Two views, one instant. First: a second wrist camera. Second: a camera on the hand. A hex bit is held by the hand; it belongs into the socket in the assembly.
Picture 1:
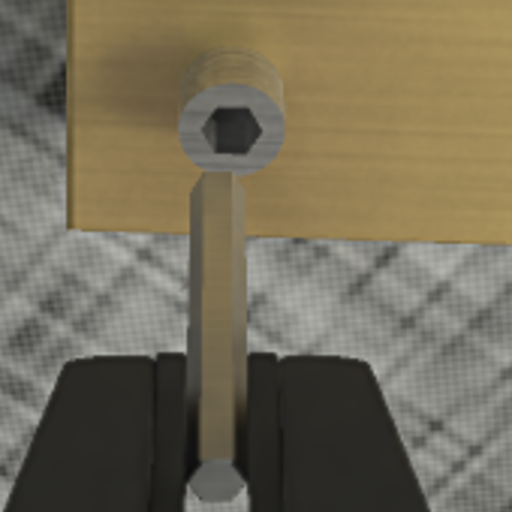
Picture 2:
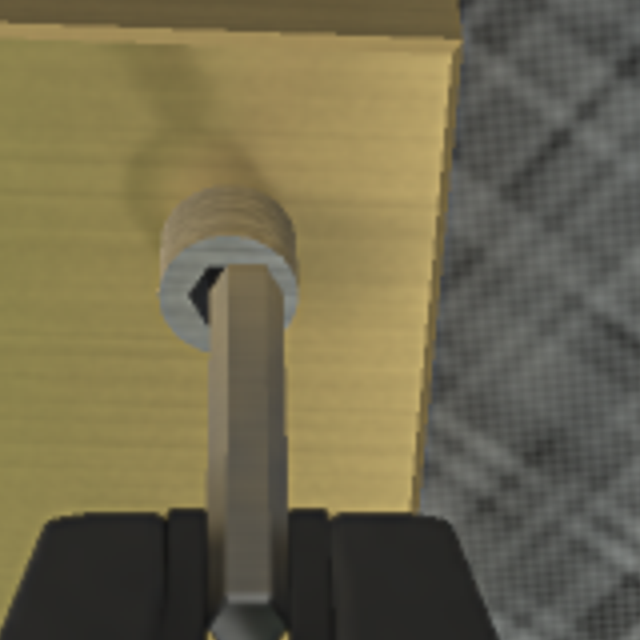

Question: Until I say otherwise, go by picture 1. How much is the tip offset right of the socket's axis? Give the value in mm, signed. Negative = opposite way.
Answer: -1.0
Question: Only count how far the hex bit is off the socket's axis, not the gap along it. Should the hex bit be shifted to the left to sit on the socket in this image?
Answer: No
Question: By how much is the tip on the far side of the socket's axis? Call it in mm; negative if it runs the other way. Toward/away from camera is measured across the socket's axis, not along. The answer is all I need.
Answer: 2.7
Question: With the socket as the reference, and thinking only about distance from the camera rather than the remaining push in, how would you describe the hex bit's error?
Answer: Further from the camera than the target
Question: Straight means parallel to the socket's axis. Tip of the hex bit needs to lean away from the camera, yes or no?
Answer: Yes
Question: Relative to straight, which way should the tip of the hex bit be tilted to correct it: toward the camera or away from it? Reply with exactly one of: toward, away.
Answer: away
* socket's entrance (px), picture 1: (231, 130)
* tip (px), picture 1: (217, 189)
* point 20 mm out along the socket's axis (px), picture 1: (233, 283)
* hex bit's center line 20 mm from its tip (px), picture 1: (217, 362)
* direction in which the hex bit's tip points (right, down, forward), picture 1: [0.00, -0.62, 0.78]
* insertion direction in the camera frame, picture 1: [0.00, -0.58, 0.81]
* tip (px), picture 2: (246, 289)
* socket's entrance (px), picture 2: (228, 296)
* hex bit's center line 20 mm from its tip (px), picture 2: (247, 488)
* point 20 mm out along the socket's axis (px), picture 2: (226, 505)
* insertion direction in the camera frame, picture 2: [0.00, -0.58, 0.81]
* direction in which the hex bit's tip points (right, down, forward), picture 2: [0.00, -0.54, 0.84]
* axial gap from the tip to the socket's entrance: 3.7 mm
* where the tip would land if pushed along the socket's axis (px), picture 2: (246, 254)
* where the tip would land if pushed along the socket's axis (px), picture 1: (217, 162)
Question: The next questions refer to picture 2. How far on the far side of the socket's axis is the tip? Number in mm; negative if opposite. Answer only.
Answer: -2.7
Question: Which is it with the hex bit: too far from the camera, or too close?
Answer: Too close to the camera, 2.7 mm.
